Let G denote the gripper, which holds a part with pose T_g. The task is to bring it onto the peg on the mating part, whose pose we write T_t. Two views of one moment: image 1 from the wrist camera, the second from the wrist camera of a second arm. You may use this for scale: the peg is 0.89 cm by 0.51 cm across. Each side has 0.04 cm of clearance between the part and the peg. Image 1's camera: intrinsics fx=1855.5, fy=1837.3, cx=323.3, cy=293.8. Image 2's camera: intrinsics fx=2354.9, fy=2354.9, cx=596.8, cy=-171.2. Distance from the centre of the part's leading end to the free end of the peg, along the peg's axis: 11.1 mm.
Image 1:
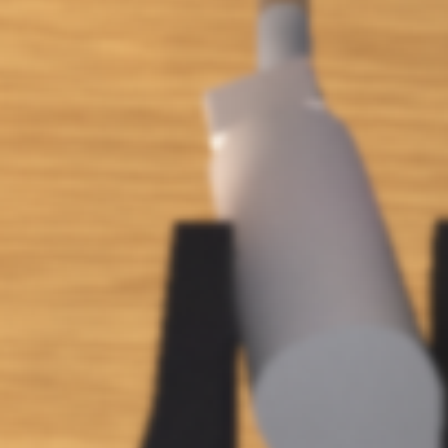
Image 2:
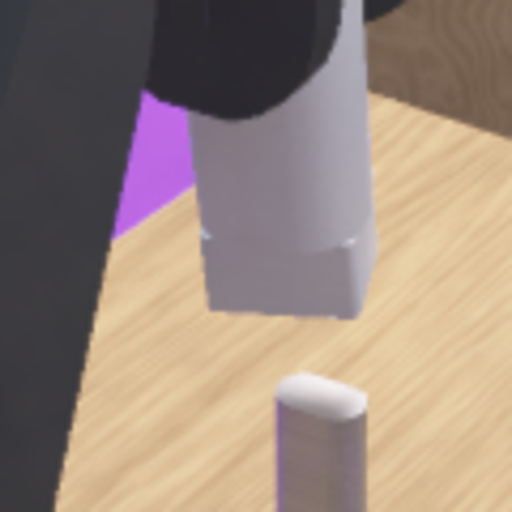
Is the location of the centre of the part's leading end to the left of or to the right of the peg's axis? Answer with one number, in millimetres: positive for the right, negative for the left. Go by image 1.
0

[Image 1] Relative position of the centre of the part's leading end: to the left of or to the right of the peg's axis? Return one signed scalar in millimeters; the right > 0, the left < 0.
0

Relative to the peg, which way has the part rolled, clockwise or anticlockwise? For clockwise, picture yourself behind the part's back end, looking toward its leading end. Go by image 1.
anticlockwise

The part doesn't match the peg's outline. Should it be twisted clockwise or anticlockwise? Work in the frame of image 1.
clockwise

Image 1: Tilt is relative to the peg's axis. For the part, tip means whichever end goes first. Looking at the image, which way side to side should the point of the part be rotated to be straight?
Right

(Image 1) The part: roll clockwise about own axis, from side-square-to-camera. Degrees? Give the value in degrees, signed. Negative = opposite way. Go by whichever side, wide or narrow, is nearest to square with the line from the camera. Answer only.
-7

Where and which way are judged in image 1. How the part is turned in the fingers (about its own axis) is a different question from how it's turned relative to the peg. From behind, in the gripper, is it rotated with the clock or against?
against

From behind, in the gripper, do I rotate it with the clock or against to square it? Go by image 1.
with

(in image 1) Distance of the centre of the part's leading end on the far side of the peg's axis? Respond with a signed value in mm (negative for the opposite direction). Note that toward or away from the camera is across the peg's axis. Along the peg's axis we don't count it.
+3

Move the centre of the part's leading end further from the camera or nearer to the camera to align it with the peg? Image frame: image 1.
nearer
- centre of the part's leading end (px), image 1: [279, 134]
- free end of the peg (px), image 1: [284, 47]
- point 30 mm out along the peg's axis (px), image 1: [284, 217]
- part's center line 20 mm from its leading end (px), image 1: [311, 255]
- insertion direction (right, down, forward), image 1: [-0.02, -0.56, 0.83]
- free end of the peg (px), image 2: [321, 396]
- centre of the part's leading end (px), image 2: [294, 281]
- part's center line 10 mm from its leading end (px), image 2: [286, 193]
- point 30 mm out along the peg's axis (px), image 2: [321, 107]
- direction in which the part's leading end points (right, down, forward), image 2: [0.01, 0.87, 0.49]
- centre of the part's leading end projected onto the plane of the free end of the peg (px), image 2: [294, 384]
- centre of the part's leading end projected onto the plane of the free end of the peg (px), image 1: [279, 76]

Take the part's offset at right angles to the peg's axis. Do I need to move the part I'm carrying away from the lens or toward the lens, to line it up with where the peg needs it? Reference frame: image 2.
I need to move it toward the lens.
